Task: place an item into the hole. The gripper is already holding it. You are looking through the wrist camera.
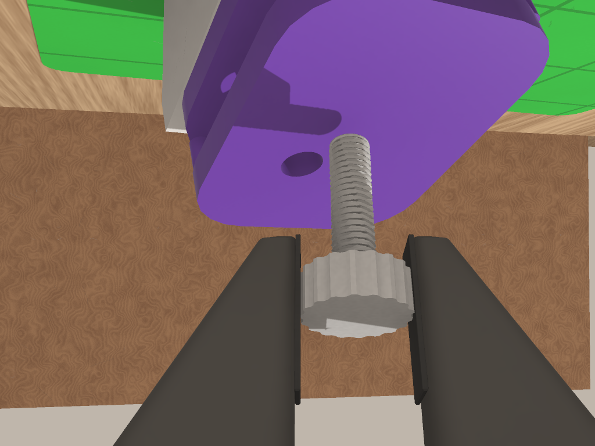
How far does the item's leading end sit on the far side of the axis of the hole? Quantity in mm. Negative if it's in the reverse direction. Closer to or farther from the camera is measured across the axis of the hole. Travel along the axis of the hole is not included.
-9.6
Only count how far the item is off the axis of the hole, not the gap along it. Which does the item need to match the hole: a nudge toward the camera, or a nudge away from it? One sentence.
It needs a nudge away from the camera.
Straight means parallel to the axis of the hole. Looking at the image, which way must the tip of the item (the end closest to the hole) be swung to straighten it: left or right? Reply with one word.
left
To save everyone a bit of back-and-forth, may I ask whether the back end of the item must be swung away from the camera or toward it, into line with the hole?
Away
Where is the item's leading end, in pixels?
[349, 145]
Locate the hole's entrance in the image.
[302, 164]
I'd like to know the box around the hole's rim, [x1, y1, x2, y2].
[280, 151, 323, 176]
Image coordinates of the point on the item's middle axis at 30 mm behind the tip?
[355, 285]
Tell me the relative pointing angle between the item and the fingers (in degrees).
0°
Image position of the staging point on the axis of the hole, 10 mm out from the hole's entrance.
[312, 204]
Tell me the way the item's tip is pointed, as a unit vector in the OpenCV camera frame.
[0.00, -0.86, 0.50]
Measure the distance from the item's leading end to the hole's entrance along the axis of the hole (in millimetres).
4.7 mm
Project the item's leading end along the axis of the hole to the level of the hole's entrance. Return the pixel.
[343, 125]
